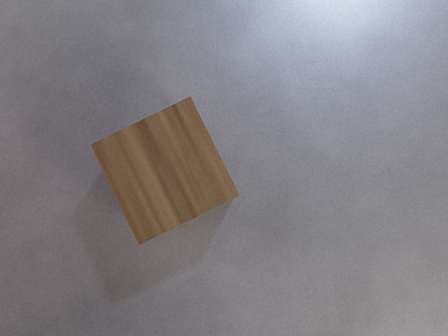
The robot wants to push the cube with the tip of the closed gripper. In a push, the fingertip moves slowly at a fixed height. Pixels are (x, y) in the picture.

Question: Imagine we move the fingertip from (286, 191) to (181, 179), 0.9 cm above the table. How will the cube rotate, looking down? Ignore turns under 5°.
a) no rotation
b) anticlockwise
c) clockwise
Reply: c
